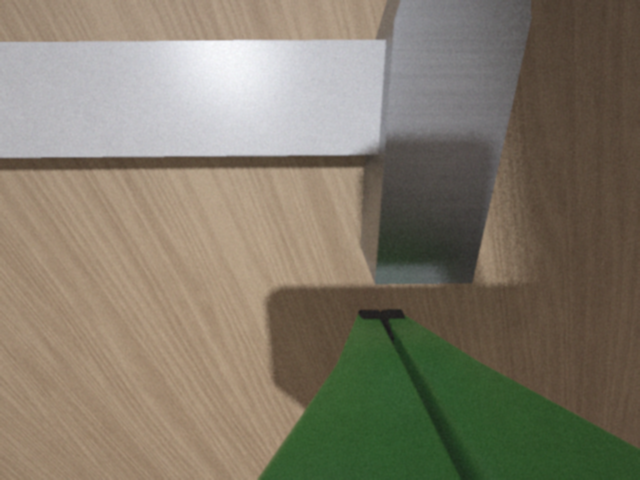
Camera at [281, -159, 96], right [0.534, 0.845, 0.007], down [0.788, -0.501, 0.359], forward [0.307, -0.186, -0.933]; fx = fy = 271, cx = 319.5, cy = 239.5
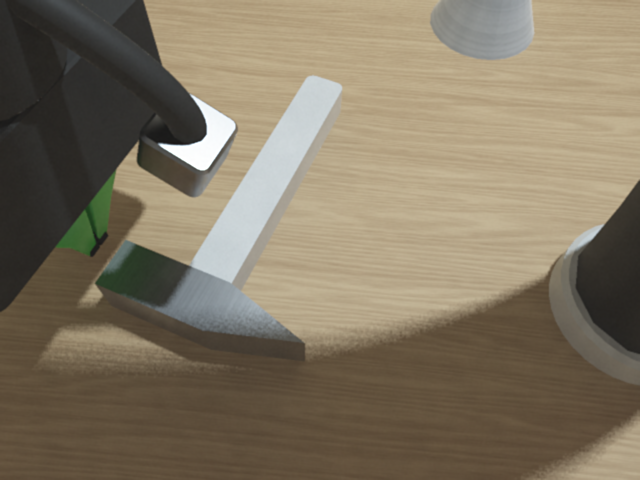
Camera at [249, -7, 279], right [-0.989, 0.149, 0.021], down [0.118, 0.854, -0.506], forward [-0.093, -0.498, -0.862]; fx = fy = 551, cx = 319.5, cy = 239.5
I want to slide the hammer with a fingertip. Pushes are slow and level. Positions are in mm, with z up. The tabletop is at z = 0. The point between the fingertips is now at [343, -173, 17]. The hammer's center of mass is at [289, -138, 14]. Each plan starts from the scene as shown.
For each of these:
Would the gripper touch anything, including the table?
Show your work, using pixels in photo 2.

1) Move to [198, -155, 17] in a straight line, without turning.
Path of the gripper's tip: [94, 243] to [361, 240]
Height above the table: 17 mm to 17 mm
After 16 mm, a finger hits the hammer at [117, 252].
Answer: Yes

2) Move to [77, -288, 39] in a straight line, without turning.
Path of the gripper's tip: [94, 243] to [507, 29]
Height above the table: 17 mm to 39 mm
Nothing is in the way.
Answer: No

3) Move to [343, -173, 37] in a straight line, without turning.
Path of the gripper's tip: [94, 243] to [81, 224]
Height above the table: 17 mm to 37 mm
Nothing is in the way.
Answer: No
